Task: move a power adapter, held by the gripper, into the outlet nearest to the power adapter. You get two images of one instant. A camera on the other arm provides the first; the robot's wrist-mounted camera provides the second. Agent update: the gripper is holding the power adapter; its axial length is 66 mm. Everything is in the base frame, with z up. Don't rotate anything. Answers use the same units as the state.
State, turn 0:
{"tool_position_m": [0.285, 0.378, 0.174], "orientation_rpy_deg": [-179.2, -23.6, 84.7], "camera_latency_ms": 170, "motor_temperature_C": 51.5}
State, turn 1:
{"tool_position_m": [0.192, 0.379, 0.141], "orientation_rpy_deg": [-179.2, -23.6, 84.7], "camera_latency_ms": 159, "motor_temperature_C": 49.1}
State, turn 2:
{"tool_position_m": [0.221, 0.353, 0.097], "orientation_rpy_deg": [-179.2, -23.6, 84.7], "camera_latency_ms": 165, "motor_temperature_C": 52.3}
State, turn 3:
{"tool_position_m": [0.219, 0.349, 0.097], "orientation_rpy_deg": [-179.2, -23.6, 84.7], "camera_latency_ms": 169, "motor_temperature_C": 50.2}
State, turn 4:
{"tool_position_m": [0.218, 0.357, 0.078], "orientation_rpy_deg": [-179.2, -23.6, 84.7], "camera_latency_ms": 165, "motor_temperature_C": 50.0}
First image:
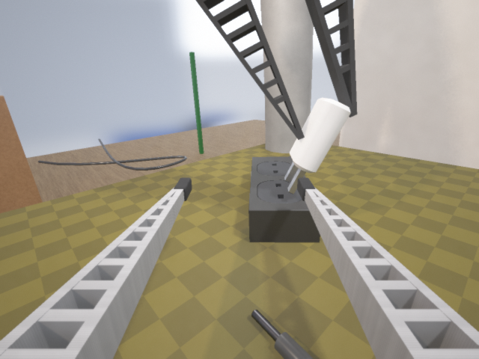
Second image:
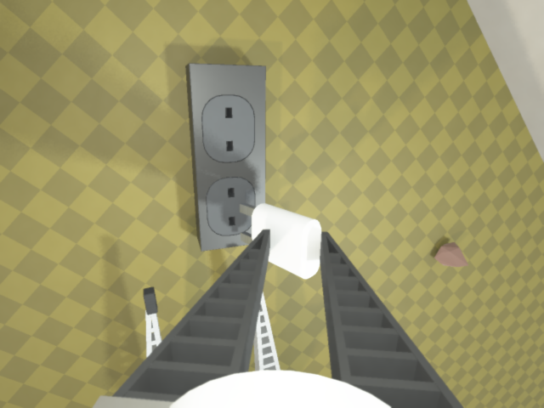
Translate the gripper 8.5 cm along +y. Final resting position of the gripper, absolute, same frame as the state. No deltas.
[0.218, 0.442, 0.078]

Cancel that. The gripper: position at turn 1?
[0.192, 0.379, 0.141]

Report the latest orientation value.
[-179.2, -23.6, 84.7]
